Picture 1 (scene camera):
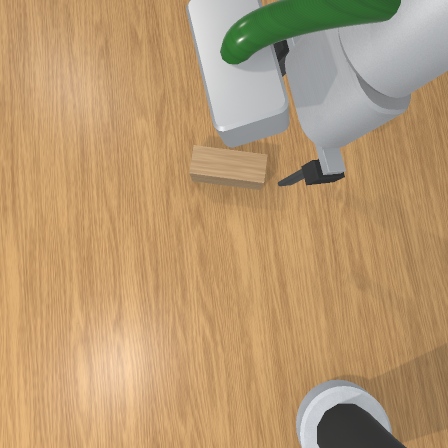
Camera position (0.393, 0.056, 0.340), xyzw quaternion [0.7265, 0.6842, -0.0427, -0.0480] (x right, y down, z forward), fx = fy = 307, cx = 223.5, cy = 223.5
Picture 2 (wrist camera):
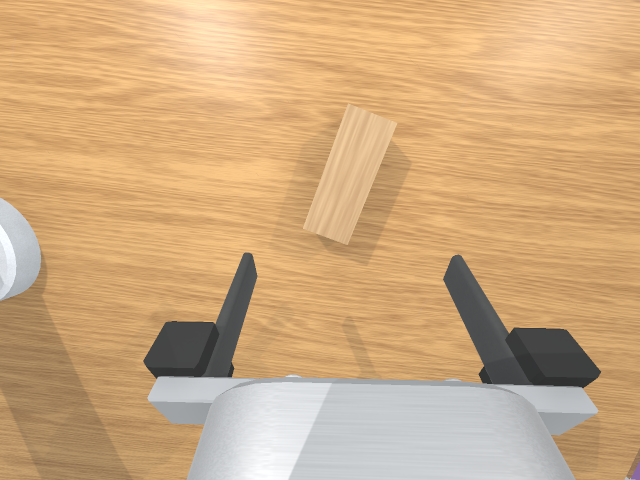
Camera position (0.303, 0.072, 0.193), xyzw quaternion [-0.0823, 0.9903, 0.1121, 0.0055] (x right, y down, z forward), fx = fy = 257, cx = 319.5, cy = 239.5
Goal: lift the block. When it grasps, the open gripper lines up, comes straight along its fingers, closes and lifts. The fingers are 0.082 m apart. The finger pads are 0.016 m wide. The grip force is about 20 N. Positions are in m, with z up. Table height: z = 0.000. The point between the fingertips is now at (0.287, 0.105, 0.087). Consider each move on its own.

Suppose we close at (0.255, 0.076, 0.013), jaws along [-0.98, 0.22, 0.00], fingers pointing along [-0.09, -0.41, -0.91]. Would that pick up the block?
No

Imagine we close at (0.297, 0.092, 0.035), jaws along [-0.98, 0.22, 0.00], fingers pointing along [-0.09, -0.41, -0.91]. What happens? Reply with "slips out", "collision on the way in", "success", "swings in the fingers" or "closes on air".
closes on air

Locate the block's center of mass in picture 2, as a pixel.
(346, 178)

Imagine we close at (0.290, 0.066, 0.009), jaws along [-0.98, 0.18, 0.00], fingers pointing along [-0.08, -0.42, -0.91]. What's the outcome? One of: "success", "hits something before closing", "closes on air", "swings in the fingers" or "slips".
success

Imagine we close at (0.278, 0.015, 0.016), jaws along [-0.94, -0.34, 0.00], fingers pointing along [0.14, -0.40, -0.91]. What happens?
It slips out as the fingers close.

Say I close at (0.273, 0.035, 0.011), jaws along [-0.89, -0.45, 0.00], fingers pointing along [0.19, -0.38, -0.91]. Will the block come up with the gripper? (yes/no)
no

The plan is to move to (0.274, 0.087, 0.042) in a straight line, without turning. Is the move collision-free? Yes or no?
Yes

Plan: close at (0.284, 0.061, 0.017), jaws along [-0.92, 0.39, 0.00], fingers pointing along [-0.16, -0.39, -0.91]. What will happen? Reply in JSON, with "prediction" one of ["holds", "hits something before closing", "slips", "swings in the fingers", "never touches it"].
{"prediction": "holds"}

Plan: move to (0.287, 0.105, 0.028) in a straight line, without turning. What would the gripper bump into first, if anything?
Nothing

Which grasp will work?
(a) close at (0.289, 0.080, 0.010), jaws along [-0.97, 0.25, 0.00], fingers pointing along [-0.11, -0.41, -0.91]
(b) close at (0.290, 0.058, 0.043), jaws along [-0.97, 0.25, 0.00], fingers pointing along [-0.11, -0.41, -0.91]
(a)

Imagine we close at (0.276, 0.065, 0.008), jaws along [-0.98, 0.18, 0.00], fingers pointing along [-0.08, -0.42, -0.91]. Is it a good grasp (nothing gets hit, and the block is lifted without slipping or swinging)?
Yes

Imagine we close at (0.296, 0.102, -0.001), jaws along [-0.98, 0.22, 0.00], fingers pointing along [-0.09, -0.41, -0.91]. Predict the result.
A finger hits the table on the way in.
